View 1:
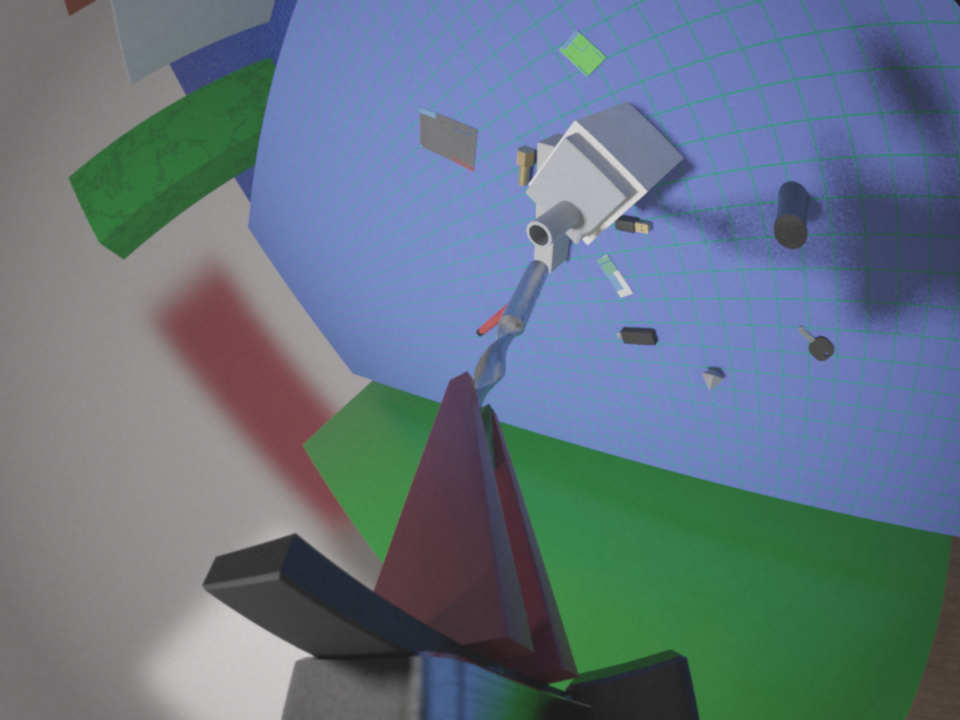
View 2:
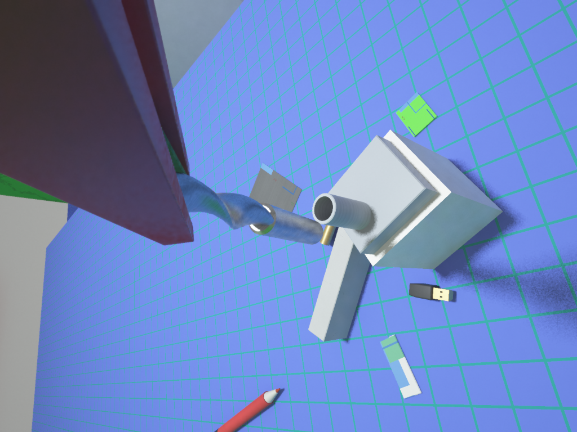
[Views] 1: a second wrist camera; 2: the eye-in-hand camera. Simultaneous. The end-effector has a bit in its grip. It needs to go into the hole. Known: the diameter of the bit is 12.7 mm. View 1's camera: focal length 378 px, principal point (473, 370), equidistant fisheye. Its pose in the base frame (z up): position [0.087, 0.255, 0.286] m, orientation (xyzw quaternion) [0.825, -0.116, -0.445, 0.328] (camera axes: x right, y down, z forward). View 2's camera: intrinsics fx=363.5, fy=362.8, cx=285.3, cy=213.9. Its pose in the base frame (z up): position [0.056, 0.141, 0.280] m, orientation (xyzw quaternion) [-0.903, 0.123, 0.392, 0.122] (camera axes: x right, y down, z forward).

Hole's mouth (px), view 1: (538, 235)
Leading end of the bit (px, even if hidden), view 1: (538, 268)
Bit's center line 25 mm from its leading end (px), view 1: (527, 292)
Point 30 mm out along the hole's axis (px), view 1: (507, 260)
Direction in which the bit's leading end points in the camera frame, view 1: [0.36, -0.70, 0.62]
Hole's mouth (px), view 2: (323, 208)
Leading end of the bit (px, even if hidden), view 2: (312, 232)
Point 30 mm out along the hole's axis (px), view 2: (283, 200)
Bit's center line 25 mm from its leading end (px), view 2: (292, 227)
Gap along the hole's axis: 12.7 mm
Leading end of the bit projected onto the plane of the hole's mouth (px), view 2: (328, 234)
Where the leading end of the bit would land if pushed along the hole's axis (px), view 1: (550, 257)
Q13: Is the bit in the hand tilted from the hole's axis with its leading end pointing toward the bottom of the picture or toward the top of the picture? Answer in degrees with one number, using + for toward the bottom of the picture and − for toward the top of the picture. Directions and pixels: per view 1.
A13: -12
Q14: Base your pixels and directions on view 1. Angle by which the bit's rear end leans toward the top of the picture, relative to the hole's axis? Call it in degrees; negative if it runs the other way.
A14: -12
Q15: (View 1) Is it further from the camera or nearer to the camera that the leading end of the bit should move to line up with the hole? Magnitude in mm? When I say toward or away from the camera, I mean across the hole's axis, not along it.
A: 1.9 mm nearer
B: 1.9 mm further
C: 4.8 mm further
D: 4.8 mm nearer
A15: D
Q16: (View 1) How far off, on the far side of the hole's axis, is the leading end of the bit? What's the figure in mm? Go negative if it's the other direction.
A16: 4.8
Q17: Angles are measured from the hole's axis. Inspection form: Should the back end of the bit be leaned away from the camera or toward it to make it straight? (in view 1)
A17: The back end should be leaned 18° away from the camera.
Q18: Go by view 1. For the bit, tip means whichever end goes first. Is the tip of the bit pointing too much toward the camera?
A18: No
